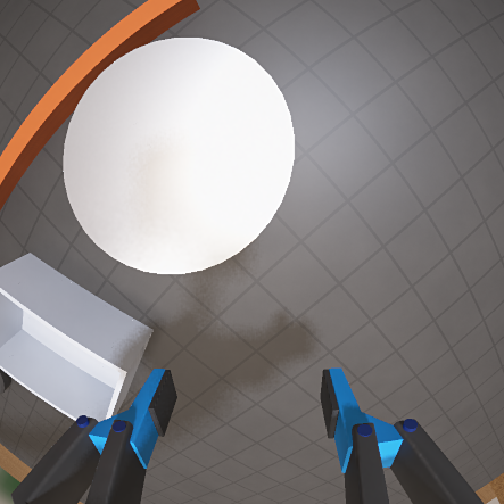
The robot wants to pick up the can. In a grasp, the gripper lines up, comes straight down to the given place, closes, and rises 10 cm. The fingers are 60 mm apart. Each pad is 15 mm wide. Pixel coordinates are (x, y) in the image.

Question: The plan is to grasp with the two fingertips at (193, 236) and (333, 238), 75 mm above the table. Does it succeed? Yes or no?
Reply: No
